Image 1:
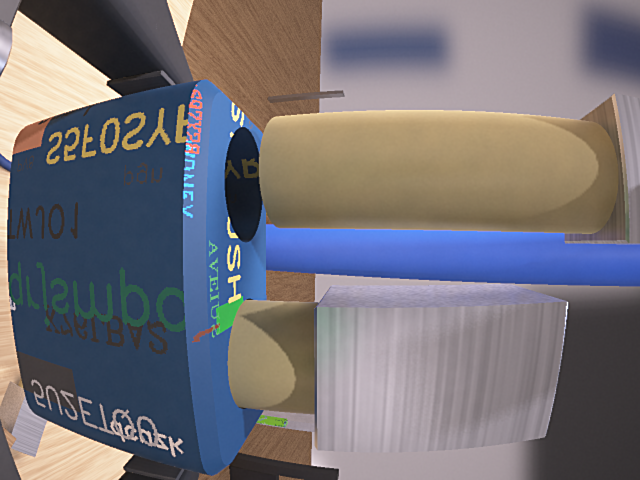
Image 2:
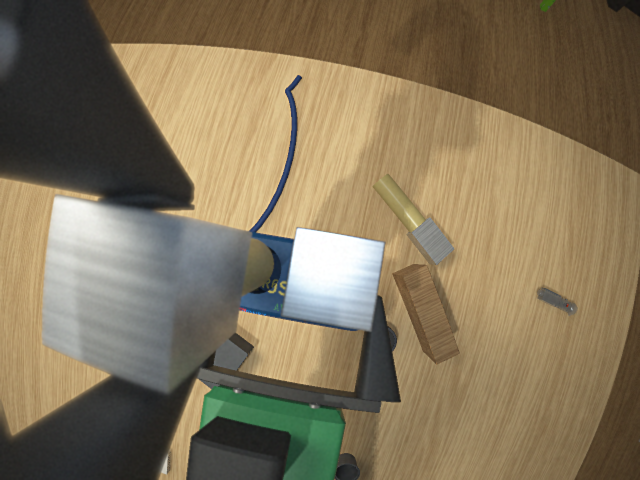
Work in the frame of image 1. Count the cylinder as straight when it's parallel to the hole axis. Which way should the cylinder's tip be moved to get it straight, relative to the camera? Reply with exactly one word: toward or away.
toward

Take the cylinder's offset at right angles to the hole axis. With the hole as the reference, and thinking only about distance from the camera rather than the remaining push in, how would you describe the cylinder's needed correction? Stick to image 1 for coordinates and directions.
Closer to the camera

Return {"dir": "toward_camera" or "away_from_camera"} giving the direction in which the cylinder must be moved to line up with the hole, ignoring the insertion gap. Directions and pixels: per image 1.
{"dir": "toward_camera"}

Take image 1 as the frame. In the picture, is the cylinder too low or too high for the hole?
It's too high in the picture.
